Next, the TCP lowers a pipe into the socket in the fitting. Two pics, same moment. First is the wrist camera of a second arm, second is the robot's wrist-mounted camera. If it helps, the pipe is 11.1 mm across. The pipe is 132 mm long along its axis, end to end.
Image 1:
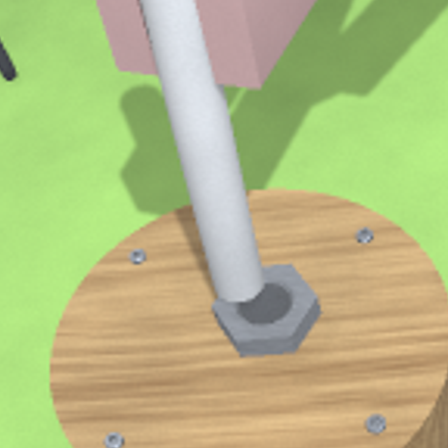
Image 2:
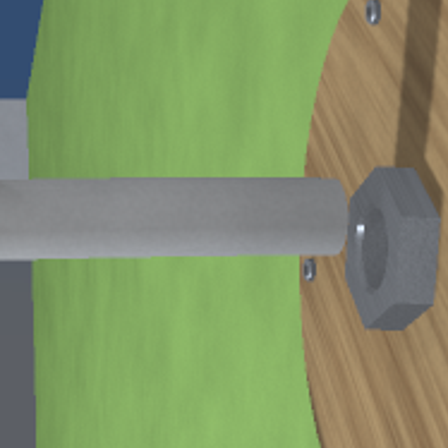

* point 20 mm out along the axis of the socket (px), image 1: (247, 241)
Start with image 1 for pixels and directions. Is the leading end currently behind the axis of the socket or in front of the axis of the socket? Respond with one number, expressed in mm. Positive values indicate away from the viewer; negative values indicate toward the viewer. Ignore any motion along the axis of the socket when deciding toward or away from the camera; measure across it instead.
3.1
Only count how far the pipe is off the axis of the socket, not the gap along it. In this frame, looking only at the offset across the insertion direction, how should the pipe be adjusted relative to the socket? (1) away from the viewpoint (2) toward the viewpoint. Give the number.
2
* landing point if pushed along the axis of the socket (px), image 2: (365, 217)
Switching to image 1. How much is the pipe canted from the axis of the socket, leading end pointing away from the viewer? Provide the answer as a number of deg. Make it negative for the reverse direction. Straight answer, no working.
1
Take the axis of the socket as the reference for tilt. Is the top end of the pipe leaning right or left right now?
Right
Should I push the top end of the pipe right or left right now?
Left
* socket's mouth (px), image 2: (371, 248)
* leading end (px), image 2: (334, 216)
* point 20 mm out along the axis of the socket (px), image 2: (238, 244)
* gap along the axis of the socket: 4.9 mm
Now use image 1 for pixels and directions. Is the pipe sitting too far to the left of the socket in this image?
Yes
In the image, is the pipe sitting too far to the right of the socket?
No
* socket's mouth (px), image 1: (264, 301)
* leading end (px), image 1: (239, 282)
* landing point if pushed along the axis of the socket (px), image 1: (243, 296)
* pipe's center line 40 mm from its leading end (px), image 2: (62, 218)
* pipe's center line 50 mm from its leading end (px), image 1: (198, 113)
